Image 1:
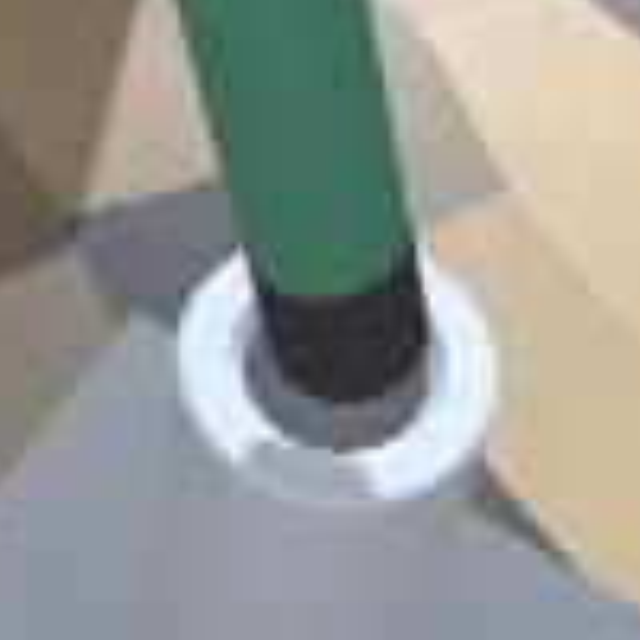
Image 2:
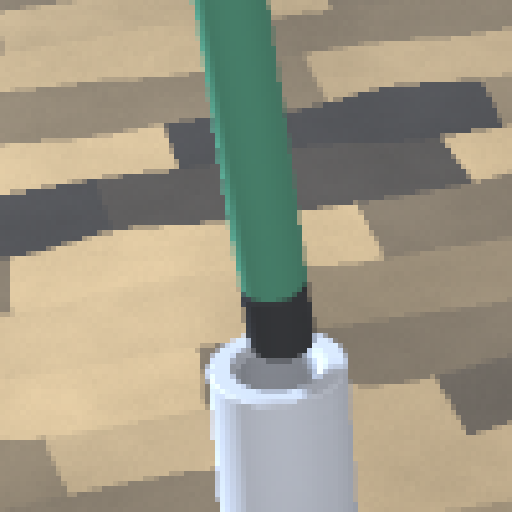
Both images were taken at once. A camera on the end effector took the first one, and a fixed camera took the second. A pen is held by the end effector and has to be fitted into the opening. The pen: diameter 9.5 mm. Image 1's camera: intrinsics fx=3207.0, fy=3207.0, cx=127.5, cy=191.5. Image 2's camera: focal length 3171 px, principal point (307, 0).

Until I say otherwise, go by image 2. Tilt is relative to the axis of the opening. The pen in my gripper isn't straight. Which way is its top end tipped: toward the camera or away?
Toward the camera.

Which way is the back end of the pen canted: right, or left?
It's canted left.

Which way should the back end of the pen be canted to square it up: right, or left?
It should be canted right.
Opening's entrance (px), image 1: (338, 363)
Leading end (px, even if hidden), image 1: (350, 340)
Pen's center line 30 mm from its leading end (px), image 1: (283, 47)
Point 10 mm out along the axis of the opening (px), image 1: (359, 270)
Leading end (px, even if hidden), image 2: (282, 341)
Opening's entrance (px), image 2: (278, 364)
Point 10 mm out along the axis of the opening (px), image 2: (273, 303)
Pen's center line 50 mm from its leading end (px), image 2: (241, 74)
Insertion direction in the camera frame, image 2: [0.06, 0.89, 0.45]
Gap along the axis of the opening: 3.9 mm
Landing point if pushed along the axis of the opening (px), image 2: (284, 364)
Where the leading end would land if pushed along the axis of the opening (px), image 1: (342, 375)

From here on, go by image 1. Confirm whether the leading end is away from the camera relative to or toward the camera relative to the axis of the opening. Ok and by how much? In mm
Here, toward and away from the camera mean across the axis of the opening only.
Toward, 0.8 mm

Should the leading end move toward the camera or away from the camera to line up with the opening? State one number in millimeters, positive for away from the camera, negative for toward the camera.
0.8
